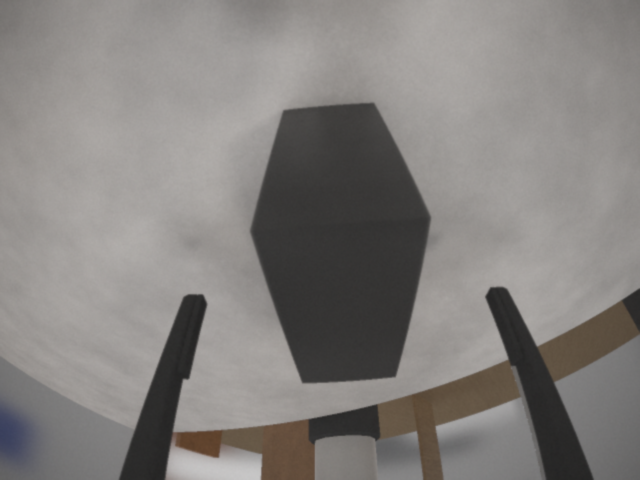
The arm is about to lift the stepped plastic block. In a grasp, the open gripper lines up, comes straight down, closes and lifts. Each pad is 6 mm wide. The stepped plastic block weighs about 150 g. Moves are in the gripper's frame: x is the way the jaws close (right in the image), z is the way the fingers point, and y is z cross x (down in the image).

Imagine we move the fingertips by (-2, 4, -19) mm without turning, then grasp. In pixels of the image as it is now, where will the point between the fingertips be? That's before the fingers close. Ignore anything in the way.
(347, 357)

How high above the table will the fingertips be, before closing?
59 mm

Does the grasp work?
Yes.
